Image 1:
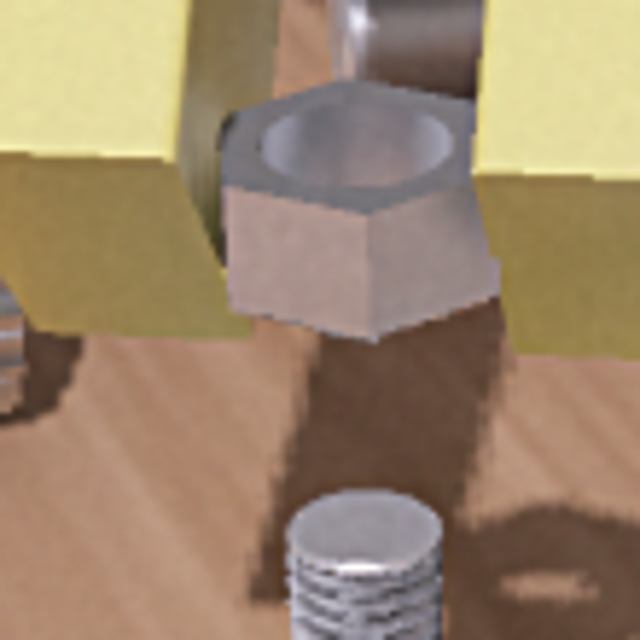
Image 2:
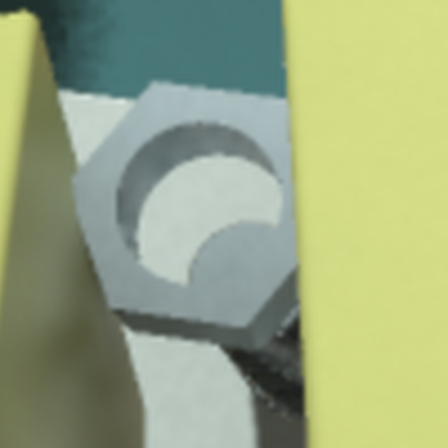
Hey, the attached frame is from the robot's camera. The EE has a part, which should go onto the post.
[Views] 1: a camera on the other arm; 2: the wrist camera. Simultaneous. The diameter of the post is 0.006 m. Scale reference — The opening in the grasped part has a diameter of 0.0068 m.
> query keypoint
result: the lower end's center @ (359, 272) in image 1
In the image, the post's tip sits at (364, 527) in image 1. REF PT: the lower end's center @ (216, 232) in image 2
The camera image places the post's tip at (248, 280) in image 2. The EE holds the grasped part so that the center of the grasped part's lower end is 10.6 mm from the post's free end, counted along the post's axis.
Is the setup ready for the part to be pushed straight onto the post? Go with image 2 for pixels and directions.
Yes. It's lined up and straight, so push it straight on.
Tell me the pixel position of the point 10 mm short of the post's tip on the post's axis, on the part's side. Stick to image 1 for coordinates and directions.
(359, 289)
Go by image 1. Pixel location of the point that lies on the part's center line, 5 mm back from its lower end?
(356, 146)
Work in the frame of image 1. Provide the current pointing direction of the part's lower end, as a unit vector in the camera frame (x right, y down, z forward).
[0.02, 0.82, 0.57]
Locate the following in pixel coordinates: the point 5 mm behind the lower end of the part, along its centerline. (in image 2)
(198, 203)
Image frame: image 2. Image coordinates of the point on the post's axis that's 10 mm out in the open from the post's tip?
(217, 230)
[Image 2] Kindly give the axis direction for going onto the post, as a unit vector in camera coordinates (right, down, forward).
[0.15, 0.26, 0.95]
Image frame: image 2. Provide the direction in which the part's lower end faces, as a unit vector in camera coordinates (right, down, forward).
[0.15, 0.27, 0.95]
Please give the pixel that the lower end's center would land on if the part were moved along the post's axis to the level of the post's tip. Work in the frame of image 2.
(249, 286)
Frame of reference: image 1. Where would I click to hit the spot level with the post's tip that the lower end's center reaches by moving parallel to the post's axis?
(364, 523)
